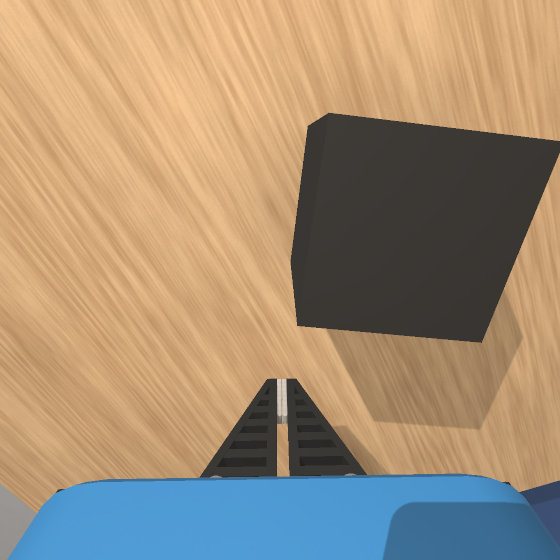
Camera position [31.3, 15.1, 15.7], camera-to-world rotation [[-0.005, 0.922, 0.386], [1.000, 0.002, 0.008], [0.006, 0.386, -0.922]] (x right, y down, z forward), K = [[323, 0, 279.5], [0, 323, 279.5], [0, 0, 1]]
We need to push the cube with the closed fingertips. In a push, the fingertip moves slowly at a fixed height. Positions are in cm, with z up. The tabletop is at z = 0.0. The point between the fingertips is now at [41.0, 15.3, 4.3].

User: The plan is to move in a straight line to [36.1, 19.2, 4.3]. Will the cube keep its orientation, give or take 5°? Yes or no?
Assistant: No
